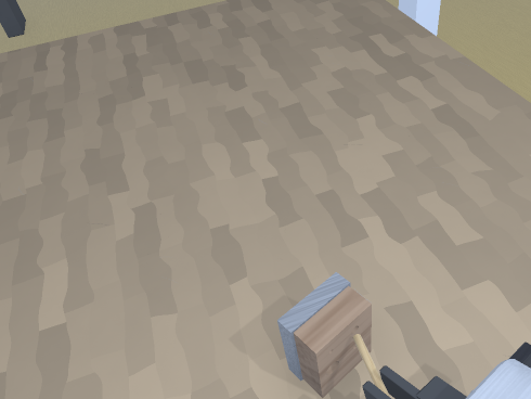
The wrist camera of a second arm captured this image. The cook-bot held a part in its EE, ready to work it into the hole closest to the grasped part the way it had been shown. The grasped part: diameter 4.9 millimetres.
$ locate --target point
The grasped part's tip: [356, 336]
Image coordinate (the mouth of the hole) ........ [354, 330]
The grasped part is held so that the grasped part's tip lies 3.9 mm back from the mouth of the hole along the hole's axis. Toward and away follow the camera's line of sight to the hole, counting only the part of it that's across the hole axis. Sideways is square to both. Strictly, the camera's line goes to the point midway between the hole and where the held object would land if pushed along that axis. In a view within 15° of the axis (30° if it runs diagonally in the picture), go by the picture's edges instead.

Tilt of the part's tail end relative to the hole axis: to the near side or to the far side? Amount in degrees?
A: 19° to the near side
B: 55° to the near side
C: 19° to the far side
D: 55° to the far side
A
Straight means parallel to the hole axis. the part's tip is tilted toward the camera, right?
no
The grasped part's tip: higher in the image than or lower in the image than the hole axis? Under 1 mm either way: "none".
Lower
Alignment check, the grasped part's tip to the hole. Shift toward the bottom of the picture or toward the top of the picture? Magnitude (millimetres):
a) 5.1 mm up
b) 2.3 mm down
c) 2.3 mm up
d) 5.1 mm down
c
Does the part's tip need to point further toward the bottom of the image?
Yes
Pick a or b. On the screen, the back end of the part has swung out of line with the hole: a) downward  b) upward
a
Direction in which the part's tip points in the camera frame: [-0.26, -0.56, 0.79]
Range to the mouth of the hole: 29.2 cm
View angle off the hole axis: 69°
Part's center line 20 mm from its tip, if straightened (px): [382, 358]
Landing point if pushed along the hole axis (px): [351, 332]
